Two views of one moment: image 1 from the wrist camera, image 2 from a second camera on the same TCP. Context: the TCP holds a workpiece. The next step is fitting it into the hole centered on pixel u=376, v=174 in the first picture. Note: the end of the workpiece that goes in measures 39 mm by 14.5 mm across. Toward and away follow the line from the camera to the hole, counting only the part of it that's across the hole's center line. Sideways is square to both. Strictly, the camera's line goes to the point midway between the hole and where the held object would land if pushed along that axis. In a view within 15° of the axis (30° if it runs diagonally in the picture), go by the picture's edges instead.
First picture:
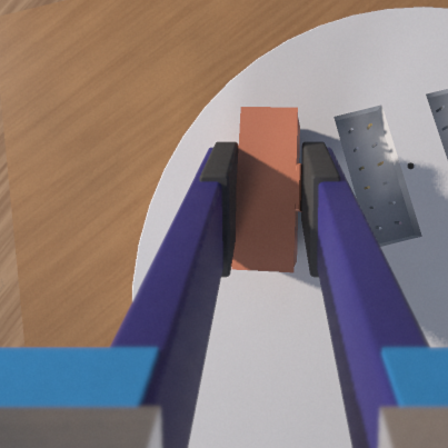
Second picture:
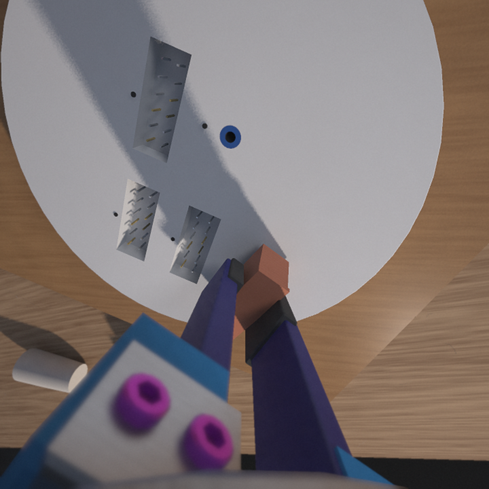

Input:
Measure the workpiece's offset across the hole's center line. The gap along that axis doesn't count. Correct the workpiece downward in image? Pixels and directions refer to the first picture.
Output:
No
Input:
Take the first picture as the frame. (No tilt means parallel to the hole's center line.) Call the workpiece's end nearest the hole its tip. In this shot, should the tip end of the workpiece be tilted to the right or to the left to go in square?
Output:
It should be tilted to the left.
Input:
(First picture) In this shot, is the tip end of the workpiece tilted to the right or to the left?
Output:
It's tilted to the right.
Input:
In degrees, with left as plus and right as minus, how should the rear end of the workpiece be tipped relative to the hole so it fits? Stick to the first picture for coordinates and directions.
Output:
-2.8°
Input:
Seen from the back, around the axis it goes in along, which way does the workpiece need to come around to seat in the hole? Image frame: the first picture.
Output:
Counterclockwise
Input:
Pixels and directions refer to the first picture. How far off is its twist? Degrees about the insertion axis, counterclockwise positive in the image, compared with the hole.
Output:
-15.6
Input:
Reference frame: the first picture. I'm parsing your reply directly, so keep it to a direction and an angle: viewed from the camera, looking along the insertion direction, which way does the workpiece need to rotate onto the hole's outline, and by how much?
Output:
counterclockwise 15.6°
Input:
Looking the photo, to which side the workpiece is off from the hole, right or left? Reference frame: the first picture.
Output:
Left
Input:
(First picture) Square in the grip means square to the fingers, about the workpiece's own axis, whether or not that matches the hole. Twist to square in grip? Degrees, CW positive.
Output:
-2.2°
